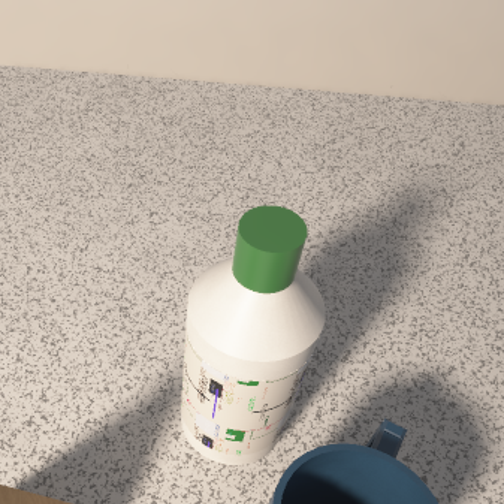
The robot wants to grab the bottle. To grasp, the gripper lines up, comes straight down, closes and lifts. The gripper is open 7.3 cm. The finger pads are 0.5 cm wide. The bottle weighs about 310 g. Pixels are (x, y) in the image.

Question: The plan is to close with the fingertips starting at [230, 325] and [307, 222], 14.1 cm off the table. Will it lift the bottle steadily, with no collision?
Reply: Yes.
